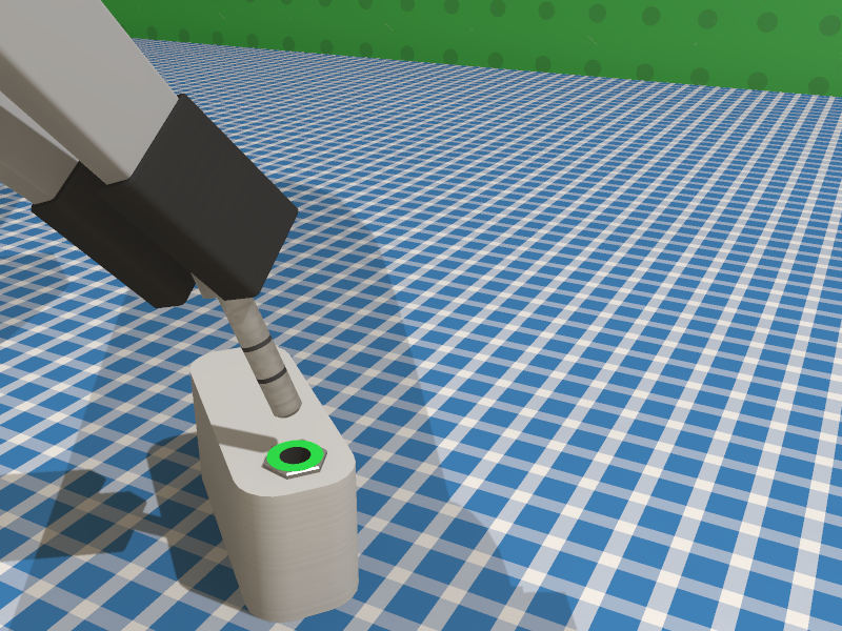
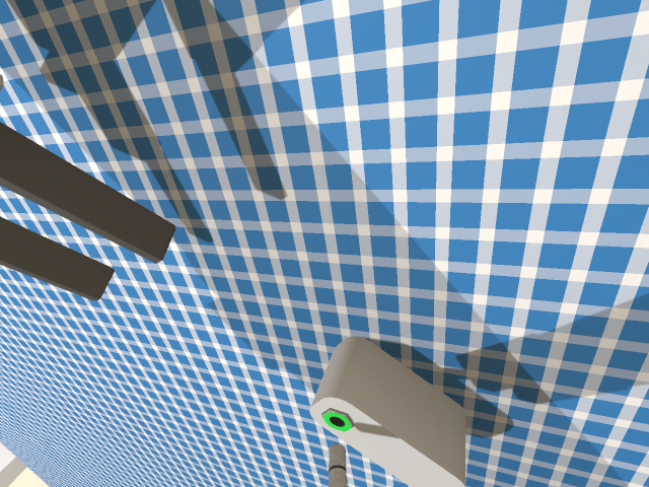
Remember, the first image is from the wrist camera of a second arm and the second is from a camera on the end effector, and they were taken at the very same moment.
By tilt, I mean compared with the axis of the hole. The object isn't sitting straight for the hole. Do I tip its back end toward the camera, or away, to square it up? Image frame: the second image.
Away
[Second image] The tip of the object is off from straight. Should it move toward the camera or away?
toward
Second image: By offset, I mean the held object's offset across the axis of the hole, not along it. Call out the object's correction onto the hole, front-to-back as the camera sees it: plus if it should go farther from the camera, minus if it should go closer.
-1.5 mm
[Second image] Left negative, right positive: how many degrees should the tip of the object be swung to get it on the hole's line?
16°
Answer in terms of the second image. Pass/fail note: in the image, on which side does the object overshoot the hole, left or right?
Right
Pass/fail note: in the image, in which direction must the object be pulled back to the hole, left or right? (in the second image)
Left
